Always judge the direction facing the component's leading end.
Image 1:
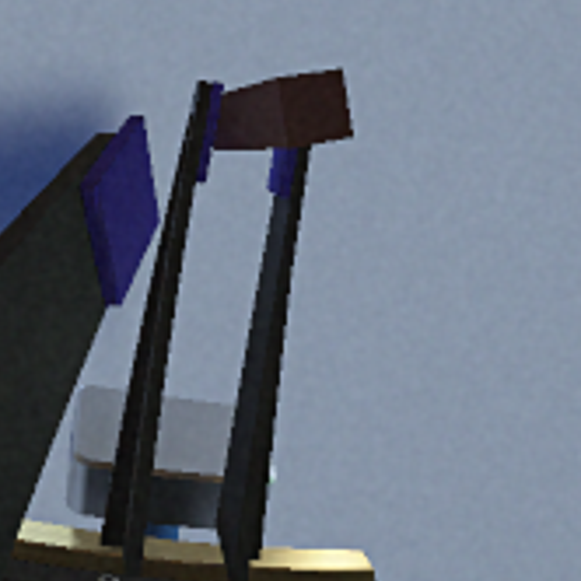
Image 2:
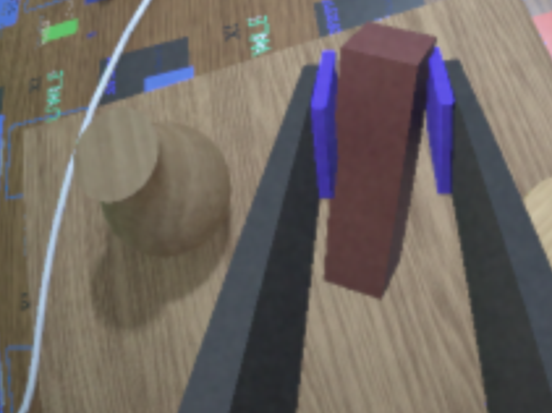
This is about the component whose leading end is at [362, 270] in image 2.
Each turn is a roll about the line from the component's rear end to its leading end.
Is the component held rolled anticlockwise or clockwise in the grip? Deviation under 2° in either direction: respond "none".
anticlockwise
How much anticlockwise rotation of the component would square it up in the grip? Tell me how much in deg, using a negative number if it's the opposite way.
-19.6
